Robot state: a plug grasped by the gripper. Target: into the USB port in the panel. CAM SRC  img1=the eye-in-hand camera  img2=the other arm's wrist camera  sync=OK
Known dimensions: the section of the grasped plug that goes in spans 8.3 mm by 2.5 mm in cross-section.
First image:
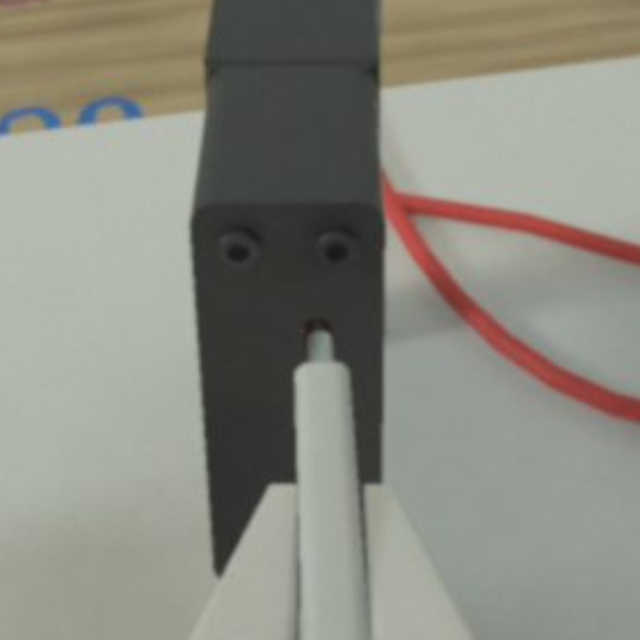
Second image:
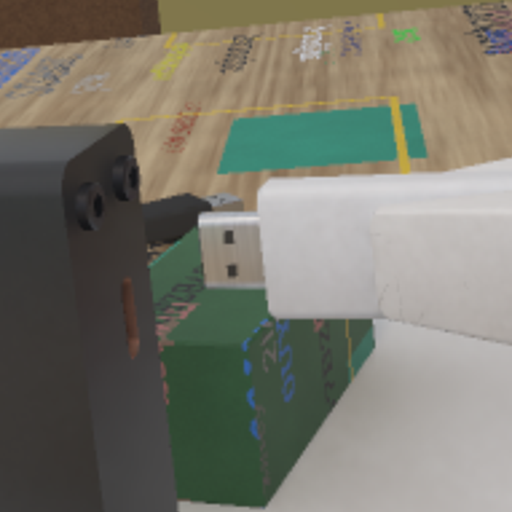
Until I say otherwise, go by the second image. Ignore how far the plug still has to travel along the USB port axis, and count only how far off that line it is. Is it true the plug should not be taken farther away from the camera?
No
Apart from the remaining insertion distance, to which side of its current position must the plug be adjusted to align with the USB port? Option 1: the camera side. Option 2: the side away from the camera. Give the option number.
2
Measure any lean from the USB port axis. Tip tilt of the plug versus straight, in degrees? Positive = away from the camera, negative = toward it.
-2°
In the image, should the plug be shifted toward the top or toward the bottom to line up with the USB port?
Toward the bottom
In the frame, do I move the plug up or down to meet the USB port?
down
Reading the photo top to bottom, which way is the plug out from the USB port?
Toward the top
